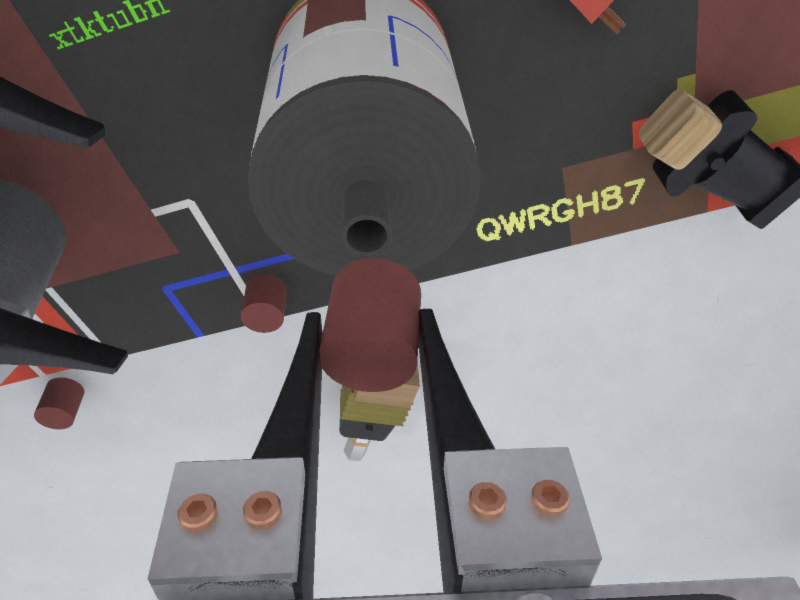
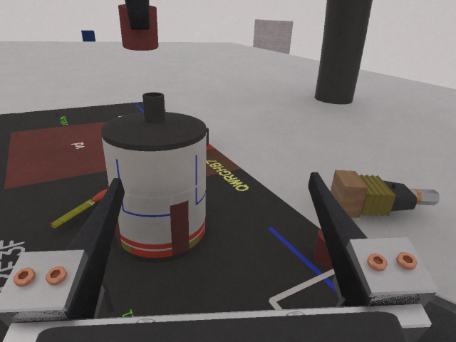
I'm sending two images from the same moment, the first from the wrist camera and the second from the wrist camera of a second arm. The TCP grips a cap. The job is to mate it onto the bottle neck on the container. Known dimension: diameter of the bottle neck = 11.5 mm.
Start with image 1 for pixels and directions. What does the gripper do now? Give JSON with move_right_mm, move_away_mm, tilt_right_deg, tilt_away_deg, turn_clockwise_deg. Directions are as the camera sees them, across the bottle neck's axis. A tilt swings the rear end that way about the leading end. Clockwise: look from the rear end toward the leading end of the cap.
{"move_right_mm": -1.7, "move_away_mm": 4.7, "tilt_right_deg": 7, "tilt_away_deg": 0, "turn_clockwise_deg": 0}
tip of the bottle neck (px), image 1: [366, 236]
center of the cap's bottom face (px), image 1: [376, 291]
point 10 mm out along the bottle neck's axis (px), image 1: [367, 264]
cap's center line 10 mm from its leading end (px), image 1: [372, 327]
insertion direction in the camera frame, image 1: [-0.05, -0.69, 0.72]
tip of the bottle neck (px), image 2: [153, 94]
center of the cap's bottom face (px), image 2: [140, 46]
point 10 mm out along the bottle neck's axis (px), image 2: [152, 75]
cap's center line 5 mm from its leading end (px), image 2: [139, 36]
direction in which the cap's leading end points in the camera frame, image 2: [-0.07, 0.83, 0.55]
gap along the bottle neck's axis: 24.2 mm
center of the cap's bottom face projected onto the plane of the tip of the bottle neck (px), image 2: [144, 94]
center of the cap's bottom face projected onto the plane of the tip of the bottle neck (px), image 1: [373, 219]
